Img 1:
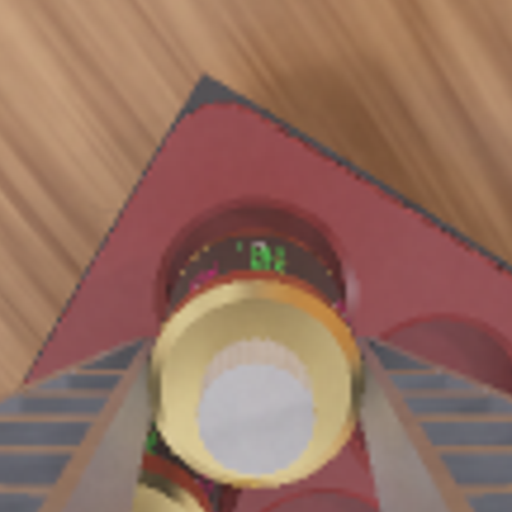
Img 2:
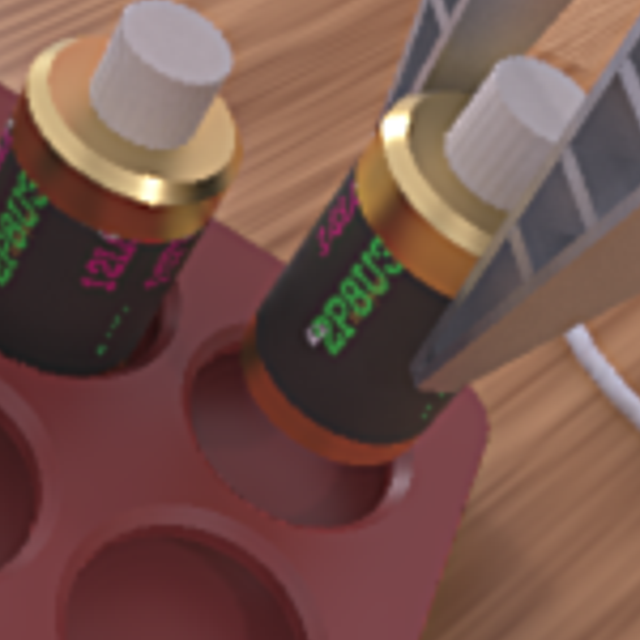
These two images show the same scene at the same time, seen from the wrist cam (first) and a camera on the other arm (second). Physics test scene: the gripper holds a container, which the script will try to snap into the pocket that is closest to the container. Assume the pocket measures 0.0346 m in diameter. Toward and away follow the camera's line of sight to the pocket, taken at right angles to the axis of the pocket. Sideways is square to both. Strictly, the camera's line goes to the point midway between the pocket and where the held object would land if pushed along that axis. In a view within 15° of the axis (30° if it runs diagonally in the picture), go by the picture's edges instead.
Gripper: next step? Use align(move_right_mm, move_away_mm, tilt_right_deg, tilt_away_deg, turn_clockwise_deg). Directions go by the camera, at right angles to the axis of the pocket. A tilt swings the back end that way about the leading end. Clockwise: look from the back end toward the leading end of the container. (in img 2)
align(0.0, 0.0, 0, 0, 0)
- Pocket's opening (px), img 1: (256, 298)
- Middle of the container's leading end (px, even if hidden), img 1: (256, 310)
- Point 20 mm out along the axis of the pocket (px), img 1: (256, 324)
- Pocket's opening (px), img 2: (301, 422)
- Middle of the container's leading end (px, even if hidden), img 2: (328, 386)
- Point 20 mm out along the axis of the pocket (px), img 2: (361, 344)
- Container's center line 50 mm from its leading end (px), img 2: (505, 156)
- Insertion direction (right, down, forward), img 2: [-0.46, 0.57, 0.68]
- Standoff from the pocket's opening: 9.6 mm
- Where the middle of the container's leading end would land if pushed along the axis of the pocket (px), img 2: (301, 422)
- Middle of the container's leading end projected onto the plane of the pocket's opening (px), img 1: (256, 298)
